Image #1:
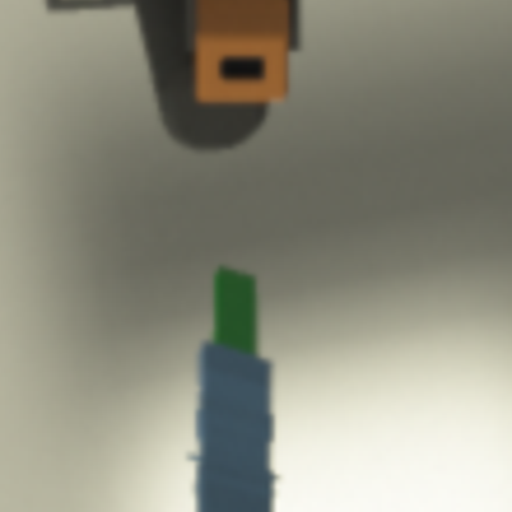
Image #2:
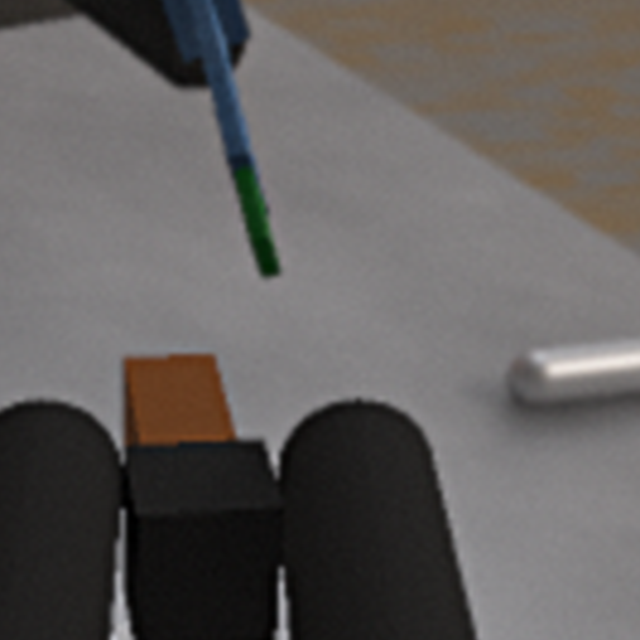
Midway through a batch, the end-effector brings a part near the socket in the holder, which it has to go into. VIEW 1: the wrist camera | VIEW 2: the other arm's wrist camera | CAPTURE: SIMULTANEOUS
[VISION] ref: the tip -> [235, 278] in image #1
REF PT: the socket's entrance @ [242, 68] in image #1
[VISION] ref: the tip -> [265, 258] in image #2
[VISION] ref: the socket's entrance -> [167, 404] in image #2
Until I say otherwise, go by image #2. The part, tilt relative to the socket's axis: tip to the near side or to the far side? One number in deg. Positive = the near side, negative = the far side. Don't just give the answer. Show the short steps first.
Tip at [265, 258]
50 mm back along its center line: [210, 34]
If it were straight, that would be at [192, 33]
The difference has a component of 5.2 px to the far side
At about 9.2 px/mm, that's 5.2 / 9.2 = 0.6 mm
Its back end leans asin(0.6 / 50) = 1° that way, so its tip points to the near side
Answer: +1

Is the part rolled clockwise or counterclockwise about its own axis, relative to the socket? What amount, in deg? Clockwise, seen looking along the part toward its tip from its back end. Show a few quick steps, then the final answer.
Across its tip, its midline runs from [255, 262] to [275, 255]
Matched to the socket, that would run from [255, 259] to [276, 258]
So it's rolled about 20° clockwise
Answer: Clockwise, 20°

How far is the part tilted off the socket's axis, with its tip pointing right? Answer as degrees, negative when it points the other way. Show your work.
Tip at [265, 258]
50 mm back along its center line: [210, 34]
If it were straight, that would be at [192, 33]
The difference has a component of 17.4 px right
At about 9.73 px/mm, that's 17.4 / 9.73 = 1.8 mm
Its back end leans asin(1.8 / 50) = 2° that way, so its tip points left
Answer: -2
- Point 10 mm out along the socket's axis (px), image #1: [242, 114]
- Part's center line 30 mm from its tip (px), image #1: [235, 465]
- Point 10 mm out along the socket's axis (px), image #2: [153, 339]
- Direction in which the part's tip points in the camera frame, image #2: [0.09, 0.56, -0.83]
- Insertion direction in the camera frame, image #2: [0.13, 0.56, -0.82]
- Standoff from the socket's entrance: 21.7 mm
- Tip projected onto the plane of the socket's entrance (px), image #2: [308, 389]
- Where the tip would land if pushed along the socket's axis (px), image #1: [235, 171]

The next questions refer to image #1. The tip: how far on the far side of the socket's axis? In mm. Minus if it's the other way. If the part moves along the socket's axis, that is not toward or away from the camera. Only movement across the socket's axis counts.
+10.9
